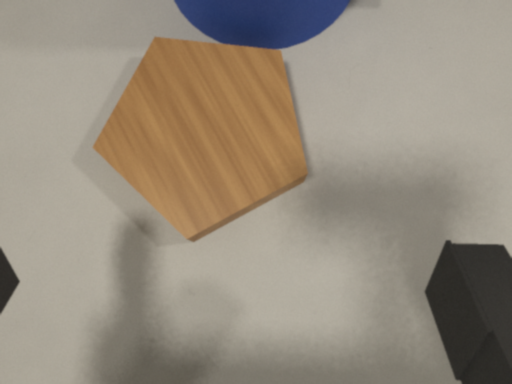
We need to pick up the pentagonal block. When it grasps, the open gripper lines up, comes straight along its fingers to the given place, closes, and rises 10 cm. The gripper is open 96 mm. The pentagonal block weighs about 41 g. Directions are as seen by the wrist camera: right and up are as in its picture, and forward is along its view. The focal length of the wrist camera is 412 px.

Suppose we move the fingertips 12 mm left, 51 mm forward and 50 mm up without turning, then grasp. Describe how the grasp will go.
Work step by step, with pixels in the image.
Open fingertips: (62, 90) and (336, 94)
Their height above the table: 29 mm
Way in: clear.
Between the pads: nothing. They close 9 mm to the side of it.
Answer: The fingers miss it, and close on air.

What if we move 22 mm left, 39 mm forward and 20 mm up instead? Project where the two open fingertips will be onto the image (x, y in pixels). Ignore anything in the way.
(12, 176) and (312, 182)

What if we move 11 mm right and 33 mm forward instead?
(106, 239) and (422, 247)
